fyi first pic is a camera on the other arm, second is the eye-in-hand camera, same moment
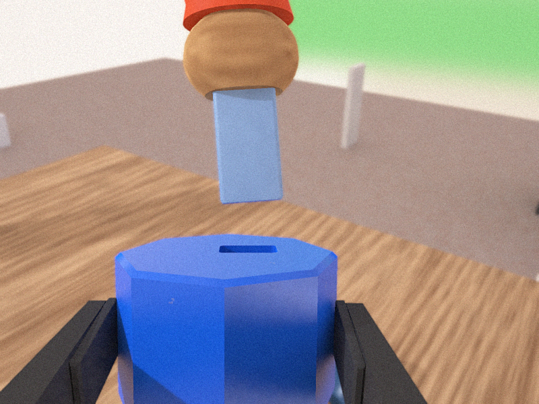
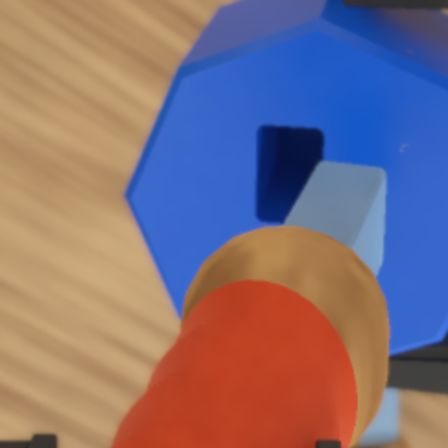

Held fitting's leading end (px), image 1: (251, 201)
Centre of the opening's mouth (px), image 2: (289, 175)
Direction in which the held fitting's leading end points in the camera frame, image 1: [0.07, 1.00, -0.03]
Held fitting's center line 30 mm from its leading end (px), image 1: (240, 53)

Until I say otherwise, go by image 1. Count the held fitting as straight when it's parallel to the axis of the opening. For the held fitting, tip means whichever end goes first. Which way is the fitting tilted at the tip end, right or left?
Right

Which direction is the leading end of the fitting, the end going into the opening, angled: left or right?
right
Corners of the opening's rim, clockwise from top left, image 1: (220, 245), (275, 245), (278, 252), (218, 252)
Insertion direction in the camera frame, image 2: [0.12, -0.37, 0.92]
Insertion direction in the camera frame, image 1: [-0.01, 0.99, 0.11]
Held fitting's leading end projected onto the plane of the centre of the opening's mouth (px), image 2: (358, 175)
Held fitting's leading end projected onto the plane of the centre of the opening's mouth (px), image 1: (251, 257)
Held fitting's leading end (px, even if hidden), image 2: (351, 211)
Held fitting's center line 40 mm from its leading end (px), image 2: (252, 414)
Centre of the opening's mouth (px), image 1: (248, 248)
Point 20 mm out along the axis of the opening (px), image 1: (248, 157)

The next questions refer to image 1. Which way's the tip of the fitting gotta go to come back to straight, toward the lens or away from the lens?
Away
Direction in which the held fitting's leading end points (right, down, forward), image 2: [0.25, -0.43, 0.87]

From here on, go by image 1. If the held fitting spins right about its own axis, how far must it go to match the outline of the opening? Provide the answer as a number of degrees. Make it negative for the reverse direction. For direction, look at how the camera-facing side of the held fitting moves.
0

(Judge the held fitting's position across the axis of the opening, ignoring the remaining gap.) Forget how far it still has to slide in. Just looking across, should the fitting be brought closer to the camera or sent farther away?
farther away

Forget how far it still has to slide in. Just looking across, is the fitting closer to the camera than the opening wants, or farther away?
closer
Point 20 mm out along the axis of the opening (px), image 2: (267, 242)
